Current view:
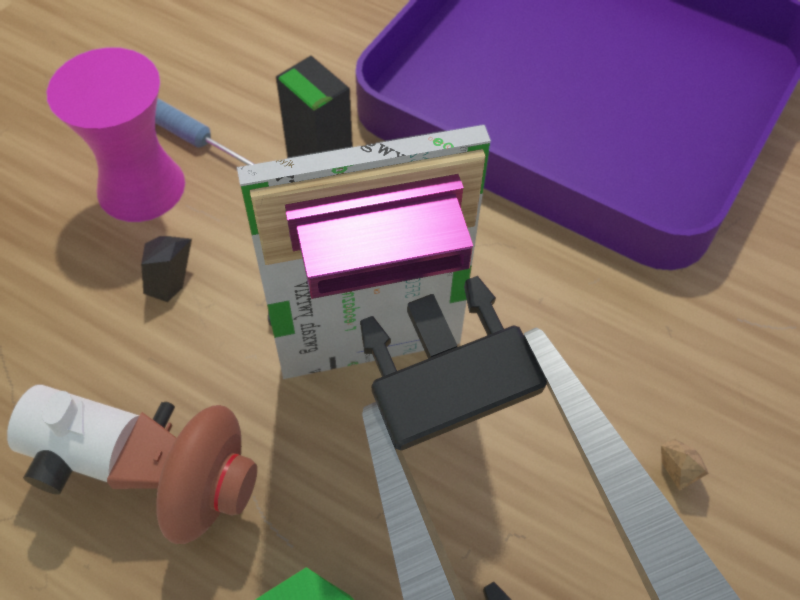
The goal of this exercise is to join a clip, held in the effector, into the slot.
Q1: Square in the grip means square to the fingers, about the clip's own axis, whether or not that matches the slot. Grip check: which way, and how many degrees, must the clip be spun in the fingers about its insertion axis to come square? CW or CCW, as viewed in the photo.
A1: CCW 12.5°
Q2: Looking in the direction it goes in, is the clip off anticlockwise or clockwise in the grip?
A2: clockwise
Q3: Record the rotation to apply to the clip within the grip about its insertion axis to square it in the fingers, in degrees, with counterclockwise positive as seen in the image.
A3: +12.5°
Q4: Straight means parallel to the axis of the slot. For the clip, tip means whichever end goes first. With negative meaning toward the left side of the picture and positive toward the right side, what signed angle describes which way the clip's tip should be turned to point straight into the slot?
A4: +8.1°
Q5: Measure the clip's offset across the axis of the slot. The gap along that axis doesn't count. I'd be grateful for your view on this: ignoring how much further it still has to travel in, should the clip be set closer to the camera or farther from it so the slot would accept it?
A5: closer
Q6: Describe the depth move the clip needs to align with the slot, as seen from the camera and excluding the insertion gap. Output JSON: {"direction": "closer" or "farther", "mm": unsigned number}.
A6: {"direction": "closer", "mm": 11.6}
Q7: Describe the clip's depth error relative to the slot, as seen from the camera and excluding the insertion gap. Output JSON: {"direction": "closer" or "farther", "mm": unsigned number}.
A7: {"direction": "farther", "mm": 11.6}
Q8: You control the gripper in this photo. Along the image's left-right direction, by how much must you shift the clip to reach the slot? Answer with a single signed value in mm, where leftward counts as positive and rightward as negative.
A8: +4.9 mm
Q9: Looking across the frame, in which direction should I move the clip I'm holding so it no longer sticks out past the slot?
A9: To the left.
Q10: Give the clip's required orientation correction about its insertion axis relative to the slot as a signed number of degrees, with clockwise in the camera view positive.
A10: 2.7°
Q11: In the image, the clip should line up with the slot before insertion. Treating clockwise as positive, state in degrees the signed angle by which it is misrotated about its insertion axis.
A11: -2.7°
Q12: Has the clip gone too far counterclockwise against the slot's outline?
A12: Yes
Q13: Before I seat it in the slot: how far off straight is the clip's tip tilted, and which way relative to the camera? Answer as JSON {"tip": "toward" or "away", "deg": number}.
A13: {"tip": "toward", "deg": 10.6}
